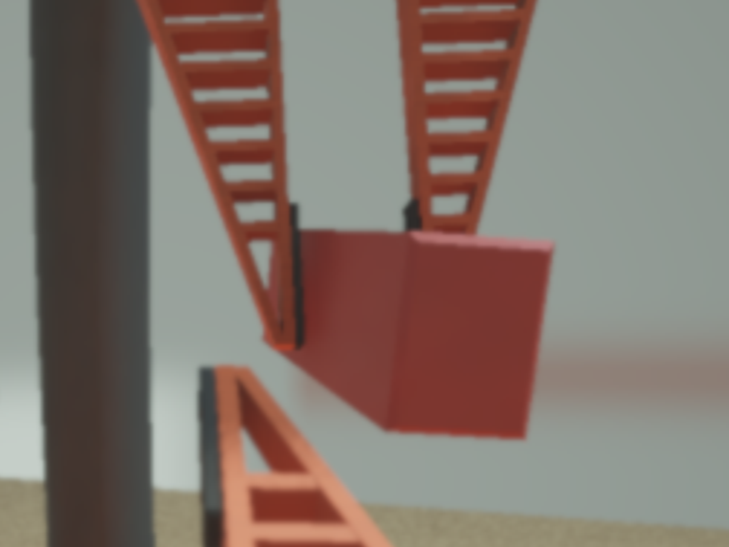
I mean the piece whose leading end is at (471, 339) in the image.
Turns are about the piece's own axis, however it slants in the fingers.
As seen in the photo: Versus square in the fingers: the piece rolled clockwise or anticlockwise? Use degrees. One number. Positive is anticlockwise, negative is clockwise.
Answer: -6
